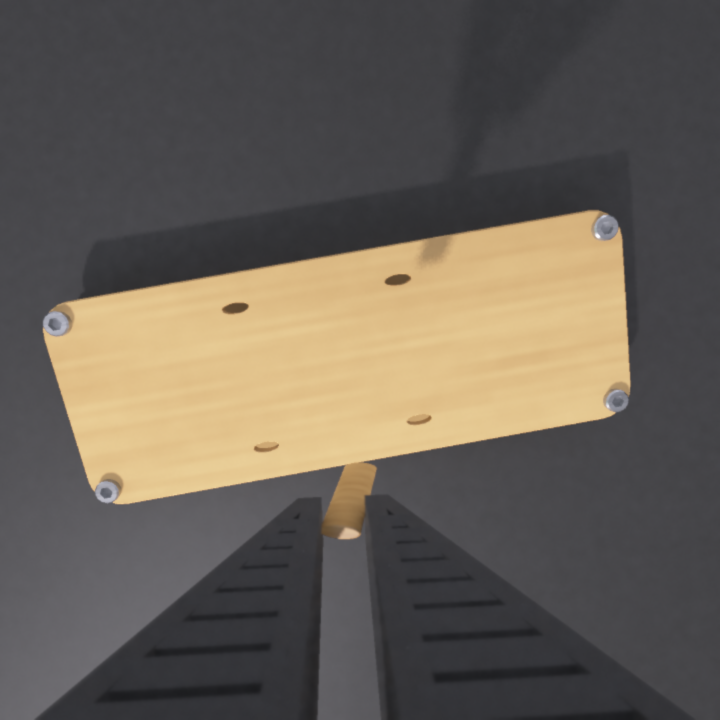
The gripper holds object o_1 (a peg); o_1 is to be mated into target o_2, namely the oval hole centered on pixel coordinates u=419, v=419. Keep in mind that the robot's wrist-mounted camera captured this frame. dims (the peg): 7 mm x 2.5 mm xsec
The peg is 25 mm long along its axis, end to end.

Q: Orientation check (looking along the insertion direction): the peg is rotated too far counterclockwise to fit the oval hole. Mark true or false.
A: False

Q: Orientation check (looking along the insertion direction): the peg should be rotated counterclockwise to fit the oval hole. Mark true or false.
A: True

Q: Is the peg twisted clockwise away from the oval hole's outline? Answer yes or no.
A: Yes

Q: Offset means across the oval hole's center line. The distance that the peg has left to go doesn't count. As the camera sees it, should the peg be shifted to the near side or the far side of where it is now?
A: the far side

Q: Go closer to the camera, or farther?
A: Farther.

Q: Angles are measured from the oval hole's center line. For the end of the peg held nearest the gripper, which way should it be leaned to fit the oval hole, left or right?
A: right

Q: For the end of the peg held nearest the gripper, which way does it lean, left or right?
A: left

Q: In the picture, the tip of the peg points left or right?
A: right

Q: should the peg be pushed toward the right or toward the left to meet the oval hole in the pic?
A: toward the right

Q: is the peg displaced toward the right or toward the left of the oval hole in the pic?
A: toward the left
